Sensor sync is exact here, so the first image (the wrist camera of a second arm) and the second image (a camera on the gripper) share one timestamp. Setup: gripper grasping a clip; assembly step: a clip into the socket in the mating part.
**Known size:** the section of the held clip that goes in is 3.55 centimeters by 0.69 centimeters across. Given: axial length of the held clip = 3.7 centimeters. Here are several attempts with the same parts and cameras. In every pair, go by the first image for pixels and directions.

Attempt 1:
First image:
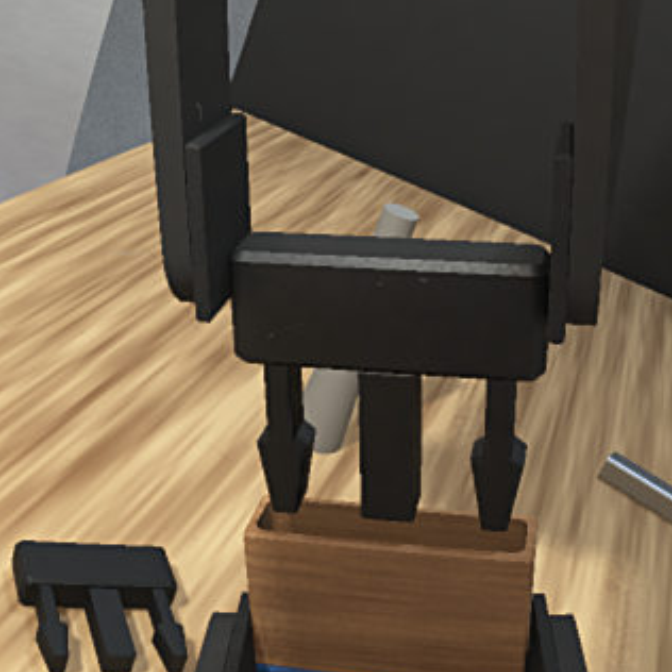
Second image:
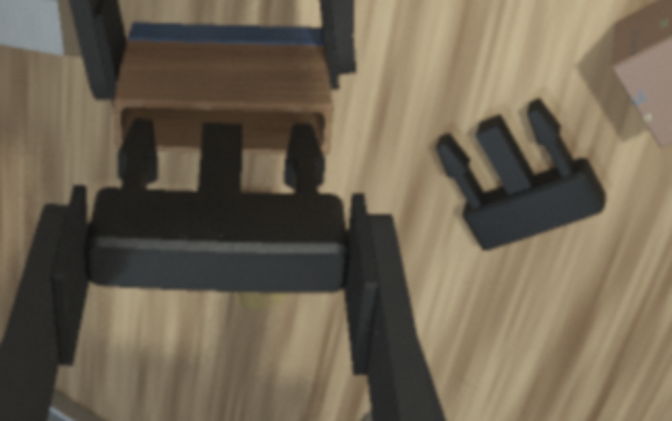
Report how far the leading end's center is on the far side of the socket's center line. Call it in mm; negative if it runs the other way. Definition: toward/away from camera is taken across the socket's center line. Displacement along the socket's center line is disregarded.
0.0

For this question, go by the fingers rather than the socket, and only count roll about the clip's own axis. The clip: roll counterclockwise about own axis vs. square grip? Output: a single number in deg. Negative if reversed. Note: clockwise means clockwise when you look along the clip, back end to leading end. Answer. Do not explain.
0

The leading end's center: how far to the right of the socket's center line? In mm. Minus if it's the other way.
0.0

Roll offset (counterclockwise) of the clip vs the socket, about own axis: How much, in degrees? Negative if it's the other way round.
0

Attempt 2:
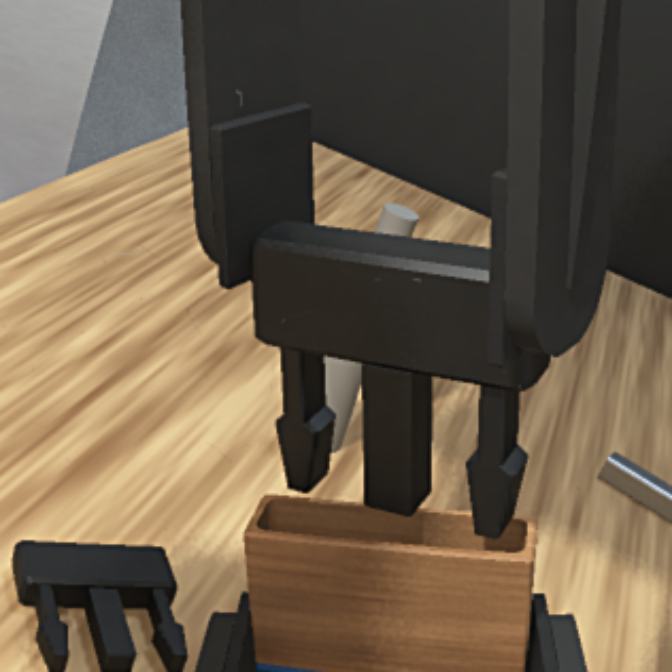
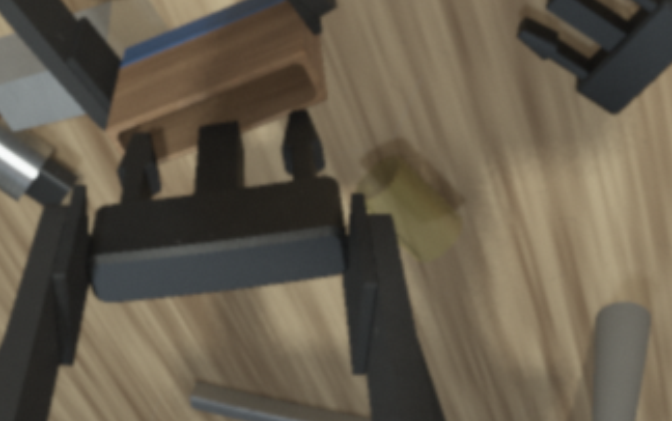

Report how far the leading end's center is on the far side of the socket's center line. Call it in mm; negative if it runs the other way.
3.4

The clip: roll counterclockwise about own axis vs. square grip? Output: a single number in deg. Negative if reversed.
12

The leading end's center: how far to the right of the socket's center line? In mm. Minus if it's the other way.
0.9

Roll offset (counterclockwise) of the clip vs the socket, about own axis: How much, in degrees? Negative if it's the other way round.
-15
